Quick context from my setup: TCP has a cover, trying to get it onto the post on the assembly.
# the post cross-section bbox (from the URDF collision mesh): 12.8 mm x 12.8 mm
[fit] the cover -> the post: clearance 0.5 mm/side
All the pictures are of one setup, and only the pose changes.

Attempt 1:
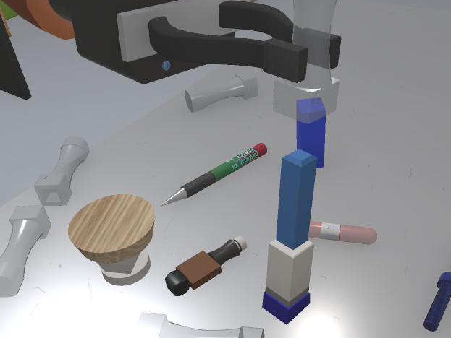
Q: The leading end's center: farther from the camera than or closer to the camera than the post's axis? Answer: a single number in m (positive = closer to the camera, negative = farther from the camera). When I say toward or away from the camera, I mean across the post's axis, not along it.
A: 0.000
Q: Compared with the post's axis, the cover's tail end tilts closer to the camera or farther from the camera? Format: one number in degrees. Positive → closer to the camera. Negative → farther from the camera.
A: 0
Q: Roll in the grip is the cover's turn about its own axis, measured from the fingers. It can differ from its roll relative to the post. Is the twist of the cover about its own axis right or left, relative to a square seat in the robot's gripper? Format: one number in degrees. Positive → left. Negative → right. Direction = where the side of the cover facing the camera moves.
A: 0
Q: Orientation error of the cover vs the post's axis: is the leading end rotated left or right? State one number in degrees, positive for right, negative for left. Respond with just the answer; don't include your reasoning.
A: 0
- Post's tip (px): (299, 154)
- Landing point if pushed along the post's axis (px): (299, 154)

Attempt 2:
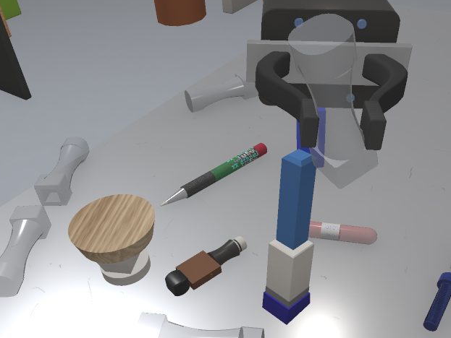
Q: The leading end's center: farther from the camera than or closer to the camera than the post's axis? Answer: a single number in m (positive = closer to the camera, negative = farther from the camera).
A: 0.015
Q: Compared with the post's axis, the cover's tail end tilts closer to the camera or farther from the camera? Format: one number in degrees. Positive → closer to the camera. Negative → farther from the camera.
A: 20
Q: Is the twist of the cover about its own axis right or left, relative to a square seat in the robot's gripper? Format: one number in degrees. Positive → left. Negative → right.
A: -33
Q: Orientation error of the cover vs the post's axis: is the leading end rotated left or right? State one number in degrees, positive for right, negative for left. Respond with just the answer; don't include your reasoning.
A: 14
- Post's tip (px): (299, 154)
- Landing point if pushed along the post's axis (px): (343, 174)

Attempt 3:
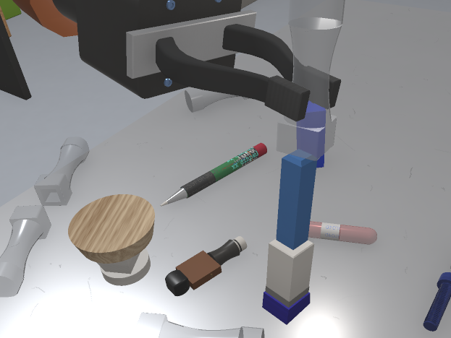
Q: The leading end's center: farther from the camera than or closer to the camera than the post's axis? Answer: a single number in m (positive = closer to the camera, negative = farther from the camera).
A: 0.000
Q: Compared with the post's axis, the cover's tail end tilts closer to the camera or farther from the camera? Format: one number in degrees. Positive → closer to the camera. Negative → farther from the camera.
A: -2
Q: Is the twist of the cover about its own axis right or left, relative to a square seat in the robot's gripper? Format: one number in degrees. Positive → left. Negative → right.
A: -13
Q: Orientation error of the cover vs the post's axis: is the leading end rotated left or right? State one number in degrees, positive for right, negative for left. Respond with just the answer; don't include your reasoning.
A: 1
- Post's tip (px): (299, 154)
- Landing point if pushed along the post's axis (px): (304, 155)

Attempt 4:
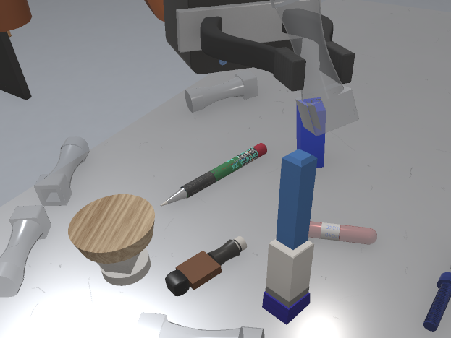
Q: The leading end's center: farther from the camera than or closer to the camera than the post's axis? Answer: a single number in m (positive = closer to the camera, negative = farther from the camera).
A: -0.005
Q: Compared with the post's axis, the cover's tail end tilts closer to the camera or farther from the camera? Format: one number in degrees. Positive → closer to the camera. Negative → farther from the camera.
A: -6
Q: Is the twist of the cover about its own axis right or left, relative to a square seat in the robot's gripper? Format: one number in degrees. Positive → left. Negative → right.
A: 11
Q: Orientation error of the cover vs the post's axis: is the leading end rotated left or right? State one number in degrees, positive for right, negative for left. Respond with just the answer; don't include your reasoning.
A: 21
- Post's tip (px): (299, 154)
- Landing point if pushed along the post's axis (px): (326, 152)

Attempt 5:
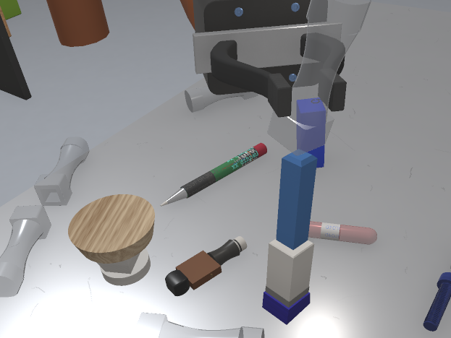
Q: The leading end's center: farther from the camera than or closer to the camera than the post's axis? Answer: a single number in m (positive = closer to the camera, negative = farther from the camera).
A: -0.003
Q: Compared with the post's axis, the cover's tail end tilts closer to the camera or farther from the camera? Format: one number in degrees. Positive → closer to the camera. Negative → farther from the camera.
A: 6
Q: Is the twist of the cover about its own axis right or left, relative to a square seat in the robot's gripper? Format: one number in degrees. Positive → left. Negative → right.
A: -30
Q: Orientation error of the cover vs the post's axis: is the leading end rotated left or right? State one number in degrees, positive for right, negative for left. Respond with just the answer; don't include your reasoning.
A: -11
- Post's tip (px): (299, 154)
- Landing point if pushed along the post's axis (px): (294, 151)
